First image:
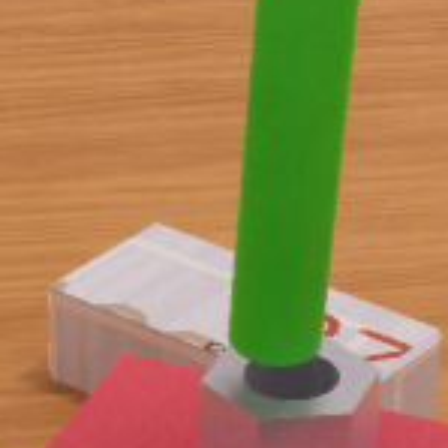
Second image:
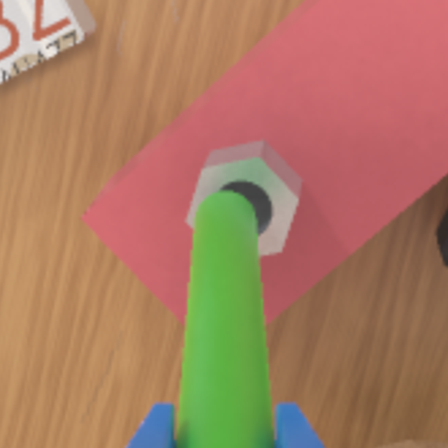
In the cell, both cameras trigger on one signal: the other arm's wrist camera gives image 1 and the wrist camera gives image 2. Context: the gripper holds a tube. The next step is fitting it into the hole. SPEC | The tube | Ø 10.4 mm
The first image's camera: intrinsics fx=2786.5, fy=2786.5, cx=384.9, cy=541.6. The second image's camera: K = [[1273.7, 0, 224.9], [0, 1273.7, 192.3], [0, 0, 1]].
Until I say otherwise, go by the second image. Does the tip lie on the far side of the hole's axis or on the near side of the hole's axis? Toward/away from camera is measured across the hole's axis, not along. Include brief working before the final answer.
The second image: tip at (225, 220), hole at (241, 210)
The first image: tip at (275, 338), hole at (291, 375)
Let g be the gap along the axis, d the offset away from the second image's camera, and s the offset to the right in the second image
s ≈ -2.1 mm
In the second image it looks 2.5 mm out along the axis: 0.29 g + 0.96 d + 0.02 s = 2.5
In the first image it looks 4.0 mm out along the axis: 0.86 g - 0.09 d - 0.51 s = 4.0
Solving: g = 3.6 mm, d = 1.6 mm
So: far side
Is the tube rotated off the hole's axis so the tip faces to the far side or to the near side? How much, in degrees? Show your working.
If it were straight, the tube would be seen about 18° from end-on
It's seen about 16° from end-on
Its back end leans 18 - 16 = 2° to the near side, so its tip points to the far side
So: far side, 2 degrees
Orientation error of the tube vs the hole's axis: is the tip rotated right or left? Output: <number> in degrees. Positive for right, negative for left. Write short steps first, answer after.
Tip at (225, 220)
50 mm back along its center line: (225, 326)
If it were straight, that would be at (186, 329)
The difference has a component of 36.2 px right
At about 7.58 px/mm, that's 36.2 / 7.58 = 4.8 mm
Its back end leans asin(4.8 / 50) = 6° that way, so its tip points left
So: -6
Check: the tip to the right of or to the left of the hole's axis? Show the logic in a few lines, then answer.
Tip at (225, 220), hole at (241, 210)
Gap along the axis ≈ 3.5 mm
Pushed straight in, it lands at (227, 214)
Its miss has a component of 12.3 px left
Scale that way ≈ 5.81 px/mm
Offset = 12.3 / 5.81 = 2.1 mm
So: left
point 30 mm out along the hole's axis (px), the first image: (299, 126)
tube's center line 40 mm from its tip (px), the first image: (306, 13)
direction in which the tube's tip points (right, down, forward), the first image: [-0.10, 0.77, 0.63]
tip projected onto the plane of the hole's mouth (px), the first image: (274, 366)
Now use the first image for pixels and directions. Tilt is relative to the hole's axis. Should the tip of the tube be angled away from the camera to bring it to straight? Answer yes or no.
no
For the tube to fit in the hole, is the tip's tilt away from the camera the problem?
Yes
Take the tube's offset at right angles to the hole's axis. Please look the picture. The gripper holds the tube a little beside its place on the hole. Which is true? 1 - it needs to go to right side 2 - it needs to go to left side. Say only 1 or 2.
1
